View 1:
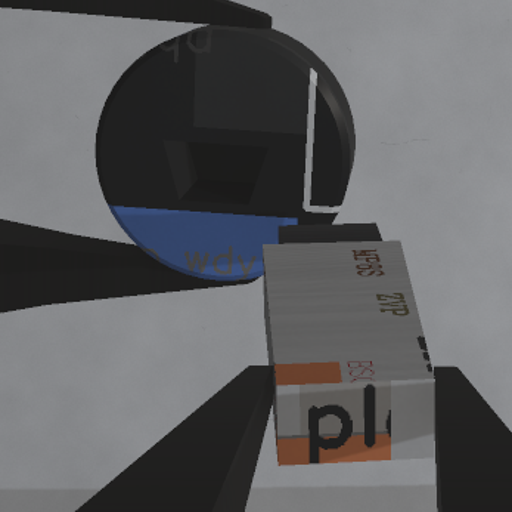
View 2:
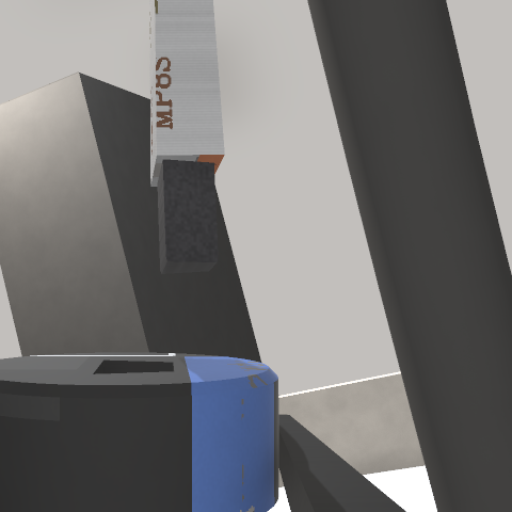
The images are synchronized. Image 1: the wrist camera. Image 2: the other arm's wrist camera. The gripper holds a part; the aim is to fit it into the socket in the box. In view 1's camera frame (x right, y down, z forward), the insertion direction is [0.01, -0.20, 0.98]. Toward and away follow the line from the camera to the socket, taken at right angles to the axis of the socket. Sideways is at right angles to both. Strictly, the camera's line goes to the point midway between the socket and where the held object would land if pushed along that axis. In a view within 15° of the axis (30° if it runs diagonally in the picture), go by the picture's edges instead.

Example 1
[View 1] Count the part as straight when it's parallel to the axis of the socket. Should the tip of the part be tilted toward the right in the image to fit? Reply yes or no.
yes
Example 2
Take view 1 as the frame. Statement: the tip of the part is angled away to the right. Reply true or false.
false
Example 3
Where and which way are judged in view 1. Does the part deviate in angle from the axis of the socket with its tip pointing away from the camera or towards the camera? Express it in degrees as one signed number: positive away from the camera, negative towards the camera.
4.6
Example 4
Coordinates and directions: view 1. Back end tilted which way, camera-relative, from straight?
Toward the camera.
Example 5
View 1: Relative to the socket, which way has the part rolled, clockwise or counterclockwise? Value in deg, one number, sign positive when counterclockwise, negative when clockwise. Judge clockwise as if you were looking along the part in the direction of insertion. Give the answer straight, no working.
3.8
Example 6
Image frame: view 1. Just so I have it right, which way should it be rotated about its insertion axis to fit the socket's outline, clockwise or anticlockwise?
Clockwise
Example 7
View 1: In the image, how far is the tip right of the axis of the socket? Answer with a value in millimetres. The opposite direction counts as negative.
32
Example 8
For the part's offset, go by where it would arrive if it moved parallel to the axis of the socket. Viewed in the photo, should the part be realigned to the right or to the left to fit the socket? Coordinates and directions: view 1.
Left
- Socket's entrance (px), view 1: (214, 173)
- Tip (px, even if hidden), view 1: (327, 249)
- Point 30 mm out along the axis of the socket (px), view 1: (190, 202)
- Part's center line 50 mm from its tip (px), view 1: (339, 317)
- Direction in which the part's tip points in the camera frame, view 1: [-0.12, -0.17, 0.98]
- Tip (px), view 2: (188, 267)
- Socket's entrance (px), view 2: (136, 366)
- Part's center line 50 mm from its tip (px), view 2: (181, 69)
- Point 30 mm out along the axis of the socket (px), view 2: (136, 217)
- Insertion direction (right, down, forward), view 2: [0.00, 1.00, -0.03]
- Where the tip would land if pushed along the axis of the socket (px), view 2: (188, 352)
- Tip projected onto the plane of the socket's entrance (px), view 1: (333, 226)
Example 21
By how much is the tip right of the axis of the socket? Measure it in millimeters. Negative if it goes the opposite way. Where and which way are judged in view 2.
11
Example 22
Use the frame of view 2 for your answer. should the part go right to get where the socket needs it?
no
